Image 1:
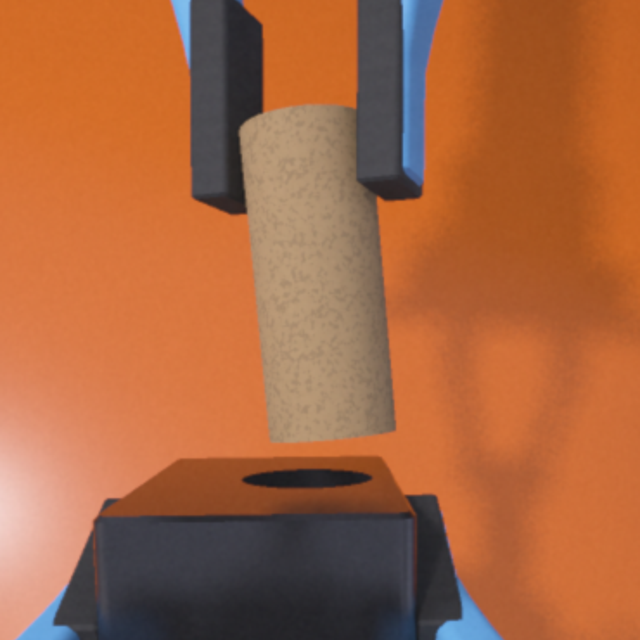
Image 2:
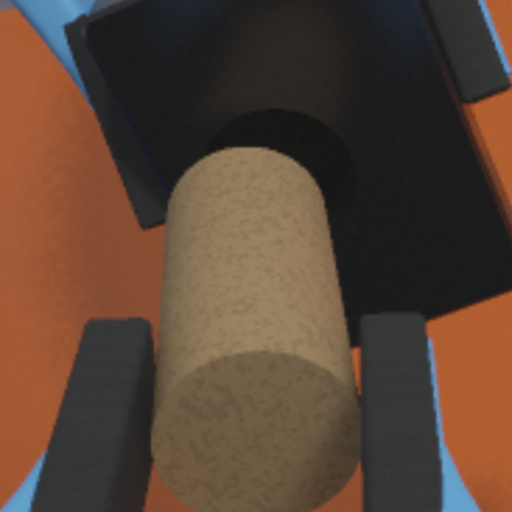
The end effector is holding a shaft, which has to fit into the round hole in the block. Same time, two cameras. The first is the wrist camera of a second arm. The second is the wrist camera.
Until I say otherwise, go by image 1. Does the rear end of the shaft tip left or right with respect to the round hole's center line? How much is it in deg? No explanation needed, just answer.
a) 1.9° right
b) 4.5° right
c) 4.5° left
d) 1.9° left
c
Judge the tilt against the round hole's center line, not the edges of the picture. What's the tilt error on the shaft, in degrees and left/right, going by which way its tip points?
4.5° right
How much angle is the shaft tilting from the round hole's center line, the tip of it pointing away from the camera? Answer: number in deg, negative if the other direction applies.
-2.0
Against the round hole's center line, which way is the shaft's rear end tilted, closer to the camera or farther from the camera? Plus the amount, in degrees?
2.0° farther
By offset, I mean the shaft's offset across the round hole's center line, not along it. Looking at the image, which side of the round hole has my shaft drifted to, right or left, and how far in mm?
Right, 4.3 mm
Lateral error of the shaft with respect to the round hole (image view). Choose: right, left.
Right
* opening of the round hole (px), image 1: [307, 478]
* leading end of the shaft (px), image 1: [333, 435]
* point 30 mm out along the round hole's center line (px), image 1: [304, 291]
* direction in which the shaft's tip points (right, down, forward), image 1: [0.09, 0.99, 0.08]
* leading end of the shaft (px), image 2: [246, 219]
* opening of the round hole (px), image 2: [277, 182]
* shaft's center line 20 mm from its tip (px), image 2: [250, 294]
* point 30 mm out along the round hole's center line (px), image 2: [266, 292]
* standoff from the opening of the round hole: 6.9 mm
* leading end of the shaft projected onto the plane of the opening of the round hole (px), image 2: [250, 197]
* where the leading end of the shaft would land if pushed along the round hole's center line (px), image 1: [333, 477]
